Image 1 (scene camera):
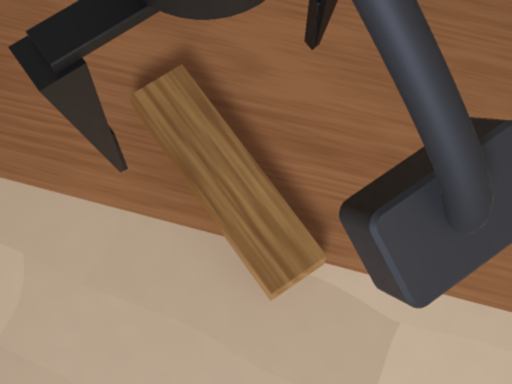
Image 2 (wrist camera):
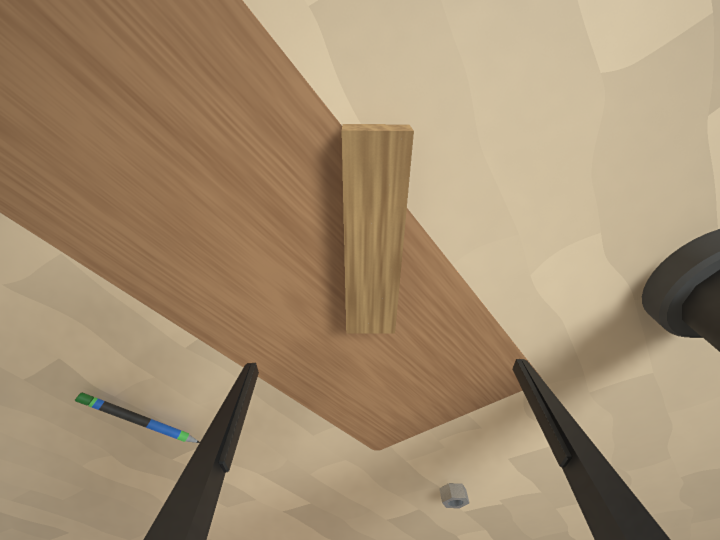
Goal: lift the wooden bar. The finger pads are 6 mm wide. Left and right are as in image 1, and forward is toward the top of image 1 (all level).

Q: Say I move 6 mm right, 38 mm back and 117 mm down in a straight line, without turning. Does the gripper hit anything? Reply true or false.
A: true
